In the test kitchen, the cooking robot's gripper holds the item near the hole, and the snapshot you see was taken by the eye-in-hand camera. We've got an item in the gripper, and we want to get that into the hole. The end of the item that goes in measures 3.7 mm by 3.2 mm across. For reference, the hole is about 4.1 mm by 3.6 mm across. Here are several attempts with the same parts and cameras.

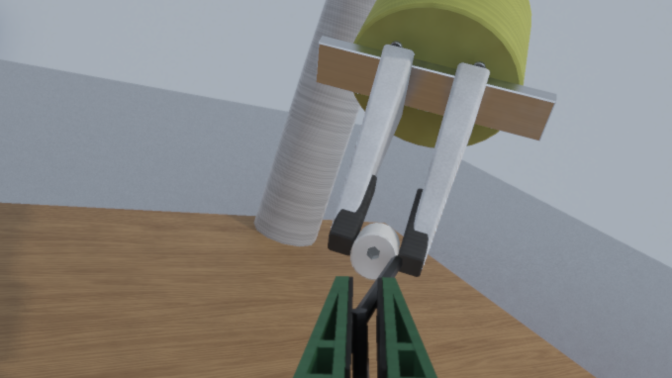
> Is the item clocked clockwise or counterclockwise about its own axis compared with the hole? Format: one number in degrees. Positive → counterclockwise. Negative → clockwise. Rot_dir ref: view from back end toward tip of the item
15
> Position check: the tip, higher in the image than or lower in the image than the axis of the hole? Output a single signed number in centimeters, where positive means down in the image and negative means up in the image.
0.21
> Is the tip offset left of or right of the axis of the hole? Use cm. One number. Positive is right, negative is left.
0.69
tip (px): x=396, y=261
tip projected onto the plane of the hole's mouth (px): x=396, y=261
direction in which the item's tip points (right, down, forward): [0.23, 0.00, 0.97]
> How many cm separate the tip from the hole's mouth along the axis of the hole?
Can't tell exactly when looking along the axis: roughly 0.00 to 0.80 cm. A look from the side would help.

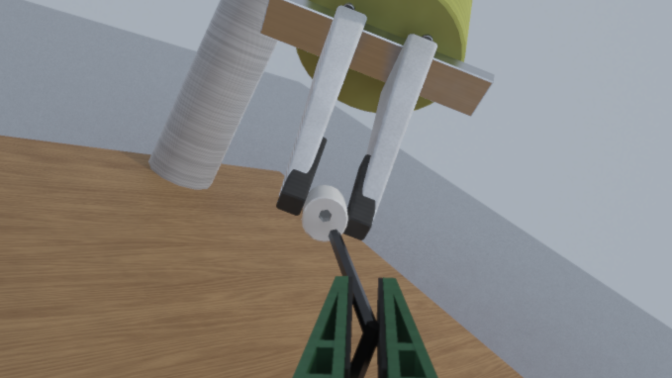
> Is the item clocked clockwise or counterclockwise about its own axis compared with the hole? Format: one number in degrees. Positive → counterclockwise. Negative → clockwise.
0
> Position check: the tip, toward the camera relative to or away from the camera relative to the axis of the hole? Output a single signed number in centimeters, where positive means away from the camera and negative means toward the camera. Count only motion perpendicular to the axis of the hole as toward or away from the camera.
0.43
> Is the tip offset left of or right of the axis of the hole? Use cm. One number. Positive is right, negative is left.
0.22
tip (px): x=334, y=234
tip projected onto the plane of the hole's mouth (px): x=333, y=229
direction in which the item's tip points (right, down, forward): [-0.17, -0.20, 0.97]
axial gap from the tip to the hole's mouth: 0.53 cm

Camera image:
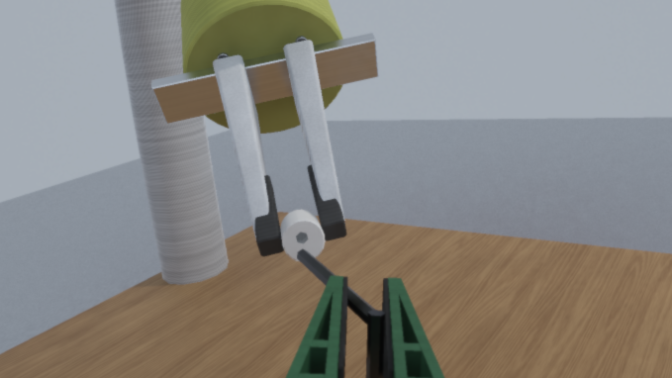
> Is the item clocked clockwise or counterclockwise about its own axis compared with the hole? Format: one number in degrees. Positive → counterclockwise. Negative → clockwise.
-16
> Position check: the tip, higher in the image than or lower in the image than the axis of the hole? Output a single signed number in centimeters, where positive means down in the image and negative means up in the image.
-0.01
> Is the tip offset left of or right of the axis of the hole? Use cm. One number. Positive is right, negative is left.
-0.14
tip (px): x=302, y=254
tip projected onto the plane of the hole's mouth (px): x=297, y=237
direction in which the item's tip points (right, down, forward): [-0.36, -0.05, 0.93]
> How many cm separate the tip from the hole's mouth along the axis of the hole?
Can't tell exactly when looking along the axis: roughly 0.80 to 2.90 cm. A look from the side would help.

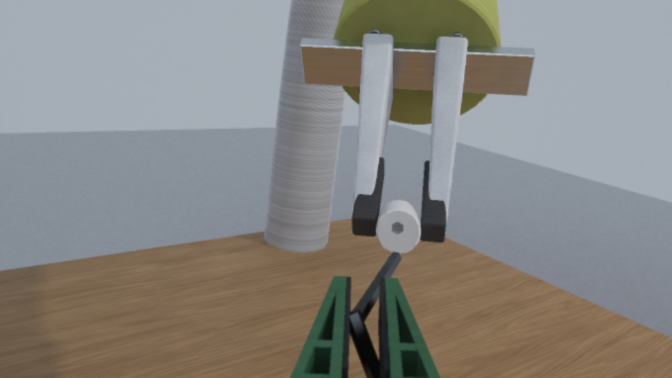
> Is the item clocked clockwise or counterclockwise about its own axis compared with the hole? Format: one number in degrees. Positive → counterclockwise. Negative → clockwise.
23
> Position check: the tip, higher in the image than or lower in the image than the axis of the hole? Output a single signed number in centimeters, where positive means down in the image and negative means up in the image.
0.63
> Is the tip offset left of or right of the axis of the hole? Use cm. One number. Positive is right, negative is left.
-0.04
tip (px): x=395, y=257
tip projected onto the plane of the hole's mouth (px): x=396, y=248
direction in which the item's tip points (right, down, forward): [0.24, -0.03, 0.97]
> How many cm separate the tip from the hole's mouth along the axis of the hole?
Can't tell exactly when looking along the axis: roughly 0.00 to 1.80 cm. A look from the side would help.

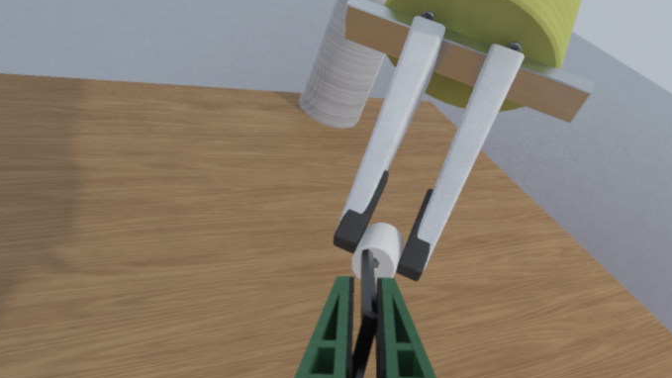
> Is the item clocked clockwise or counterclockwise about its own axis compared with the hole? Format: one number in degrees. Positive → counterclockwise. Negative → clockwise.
3
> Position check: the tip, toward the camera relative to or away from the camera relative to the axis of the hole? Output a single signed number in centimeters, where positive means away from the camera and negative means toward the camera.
-0.56
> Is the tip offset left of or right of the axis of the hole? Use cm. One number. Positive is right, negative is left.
-0.27
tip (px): x=366, y=254
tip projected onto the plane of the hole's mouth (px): x=371, y=244
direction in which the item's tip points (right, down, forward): [0.03, -0.04, 1.00]
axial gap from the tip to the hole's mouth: 0.62 cm

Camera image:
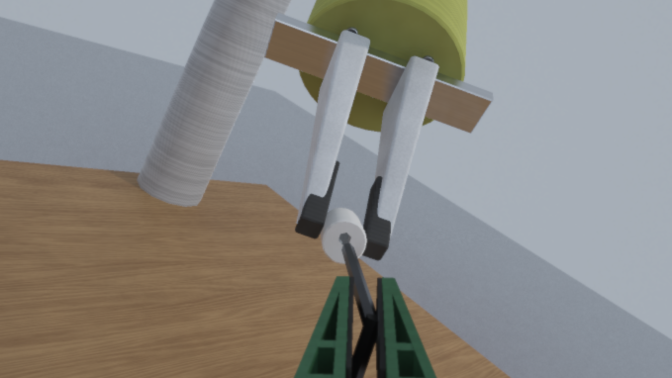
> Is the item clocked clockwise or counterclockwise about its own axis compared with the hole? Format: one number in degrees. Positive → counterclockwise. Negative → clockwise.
0
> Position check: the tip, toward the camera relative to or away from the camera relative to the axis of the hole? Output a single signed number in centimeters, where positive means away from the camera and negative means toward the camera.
0.00
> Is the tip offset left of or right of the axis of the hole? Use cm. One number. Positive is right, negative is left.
0.00
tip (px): x=347, y=248
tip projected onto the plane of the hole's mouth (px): x=344, y=238
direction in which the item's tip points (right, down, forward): [-0.09, -0.09, 0.99]
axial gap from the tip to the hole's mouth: 0.96 cm

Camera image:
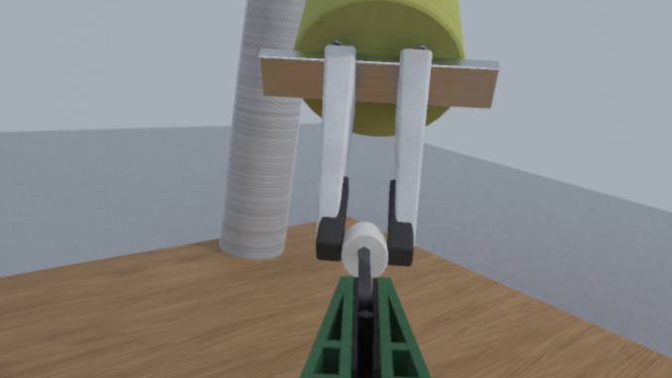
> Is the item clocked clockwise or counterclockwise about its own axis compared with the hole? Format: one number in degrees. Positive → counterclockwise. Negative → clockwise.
0
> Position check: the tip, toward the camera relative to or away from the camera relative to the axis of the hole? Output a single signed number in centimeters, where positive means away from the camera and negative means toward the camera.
0.00
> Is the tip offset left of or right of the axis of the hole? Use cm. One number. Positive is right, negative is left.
0.00
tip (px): x=363, y=254
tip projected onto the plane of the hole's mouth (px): x=363, y=253
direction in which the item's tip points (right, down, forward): [0.03, -0.04, 1.00]
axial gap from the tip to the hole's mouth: 0.11 cm

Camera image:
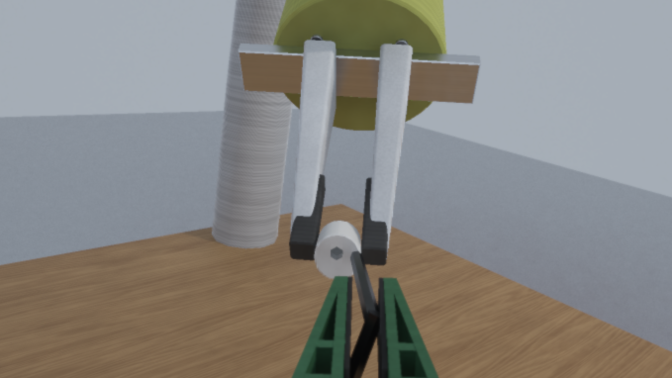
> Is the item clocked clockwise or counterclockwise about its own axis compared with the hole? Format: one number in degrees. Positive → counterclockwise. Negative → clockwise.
-20
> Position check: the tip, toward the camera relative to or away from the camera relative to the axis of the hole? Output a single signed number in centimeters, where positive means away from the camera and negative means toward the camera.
0.03
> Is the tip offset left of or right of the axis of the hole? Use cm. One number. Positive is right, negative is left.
0.58
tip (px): x=356, y=256
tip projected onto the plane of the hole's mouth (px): x=356, y=256
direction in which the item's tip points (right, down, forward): [-0.05, -0.03, 1.00]
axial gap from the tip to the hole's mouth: 0.04 cm
